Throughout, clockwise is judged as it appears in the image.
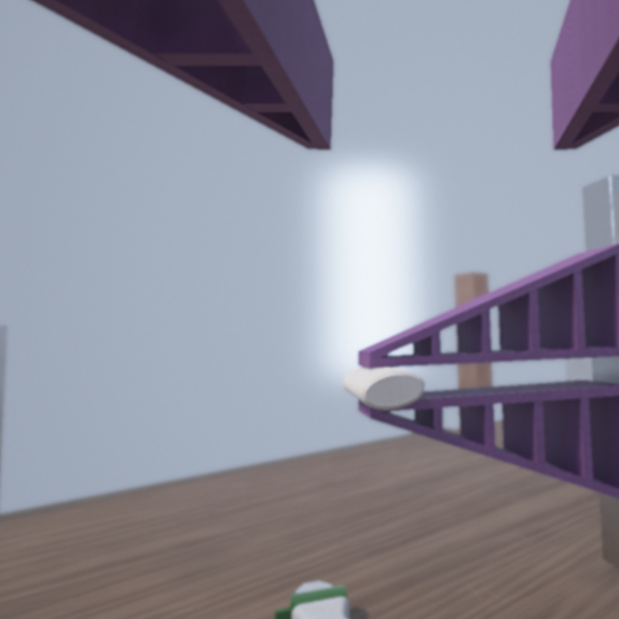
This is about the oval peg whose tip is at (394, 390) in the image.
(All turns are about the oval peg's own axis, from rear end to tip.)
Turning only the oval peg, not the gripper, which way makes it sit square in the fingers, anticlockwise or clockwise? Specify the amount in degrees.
7° clockwise

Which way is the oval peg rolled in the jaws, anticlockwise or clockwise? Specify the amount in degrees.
7° anticlockwise
